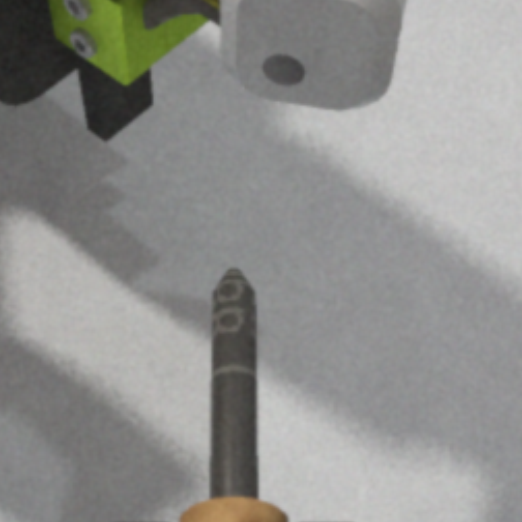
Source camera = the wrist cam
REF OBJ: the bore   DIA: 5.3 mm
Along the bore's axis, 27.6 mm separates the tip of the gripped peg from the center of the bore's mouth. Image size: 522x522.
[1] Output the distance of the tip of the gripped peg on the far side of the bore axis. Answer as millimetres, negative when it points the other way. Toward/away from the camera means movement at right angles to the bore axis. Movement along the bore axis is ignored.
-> 4.1

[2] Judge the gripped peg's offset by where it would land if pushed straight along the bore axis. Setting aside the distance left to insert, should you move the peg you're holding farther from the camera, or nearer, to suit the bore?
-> Nearer

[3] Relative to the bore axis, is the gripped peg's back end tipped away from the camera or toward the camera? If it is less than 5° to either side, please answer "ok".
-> ok

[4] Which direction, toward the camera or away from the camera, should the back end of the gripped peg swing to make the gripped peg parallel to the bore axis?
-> away

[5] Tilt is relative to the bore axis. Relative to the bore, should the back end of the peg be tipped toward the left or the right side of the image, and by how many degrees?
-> Toward the left side, 12 degrees

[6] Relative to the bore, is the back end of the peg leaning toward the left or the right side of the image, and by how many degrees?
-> Toward the right side, 12 degrees
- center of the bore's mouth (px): (283,70)
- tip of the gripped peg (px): (234,272)
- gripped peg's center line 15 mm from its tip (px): (234,393)
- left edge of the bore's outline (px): (262,64)
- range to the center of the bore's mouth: 13.4 cm
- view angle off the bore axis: 47°
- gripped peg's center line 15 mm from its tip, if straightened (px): (202,390)
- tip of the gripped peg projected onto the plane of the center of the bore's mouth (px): (281,93)
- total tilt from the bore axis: 12°
